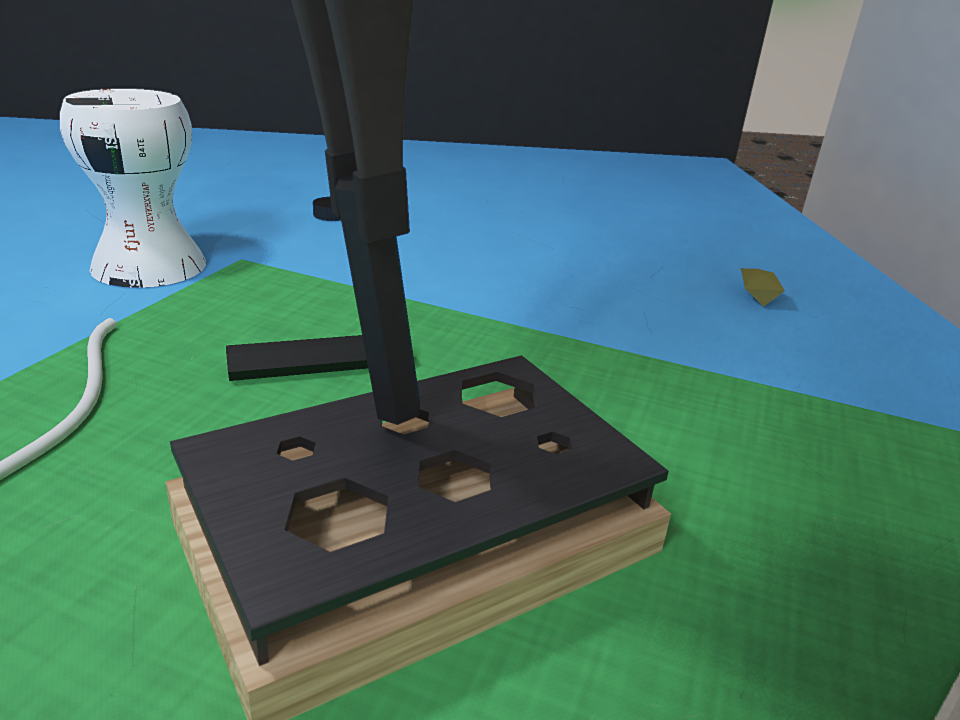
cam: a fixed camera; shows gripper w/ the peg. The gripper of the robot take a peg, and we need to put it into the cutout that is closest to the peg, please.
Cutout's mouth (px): [405, 418]
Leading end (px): [399, 410]
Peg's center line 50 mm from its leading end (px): [381, 299]
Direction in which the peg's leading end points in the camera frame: [0.07, 0.83, 0.55]
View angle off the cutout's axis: 56°
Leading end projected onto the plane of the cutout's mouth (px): [398, 424]
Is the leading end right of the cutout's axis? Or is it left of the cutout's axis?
Left
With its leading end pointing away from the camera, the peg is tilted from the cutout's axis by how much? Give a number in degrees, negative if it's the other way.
4
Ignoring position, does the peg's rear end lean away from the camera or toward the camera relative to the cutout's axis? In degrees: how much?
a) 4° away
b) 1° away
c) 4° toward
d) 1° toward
c
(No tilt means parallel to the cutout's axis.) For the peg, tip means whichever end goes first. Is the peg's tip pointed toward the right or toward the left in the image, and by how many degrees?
Toward the right, 8°
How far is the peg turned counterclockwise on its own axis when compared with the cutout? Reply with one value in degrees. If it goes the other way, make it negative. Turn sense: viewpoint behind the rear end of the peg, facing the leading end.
0
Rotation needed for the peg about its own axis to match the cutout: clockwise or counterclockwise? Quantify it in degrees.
0°
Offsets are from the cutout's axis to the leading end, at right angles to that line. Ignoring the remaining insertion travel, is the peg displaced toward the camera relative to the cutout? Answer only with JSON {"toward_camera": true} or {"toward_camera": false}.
{"toward_camera": true}
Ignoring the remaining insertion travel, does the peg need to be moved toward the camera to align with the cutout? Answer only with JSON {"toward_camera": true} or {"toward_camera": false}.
{"toward_camera": false}
